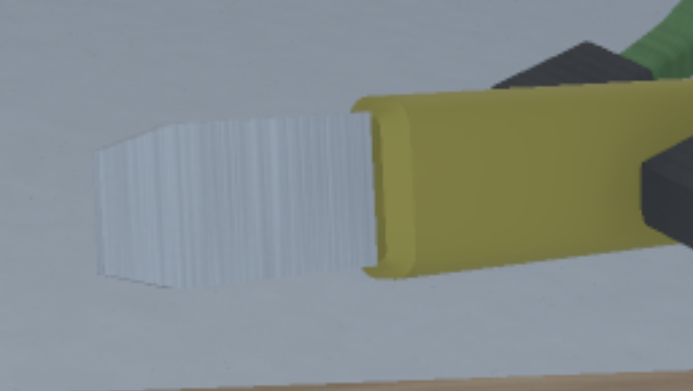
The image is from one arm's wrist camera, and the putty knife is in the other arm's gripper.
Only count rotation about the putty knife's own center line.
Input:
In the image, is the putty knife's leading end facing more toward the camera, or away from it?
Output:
toward
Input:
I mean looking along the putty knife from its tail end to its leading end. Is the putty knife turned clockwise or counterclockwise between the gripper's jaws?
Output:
clockwise
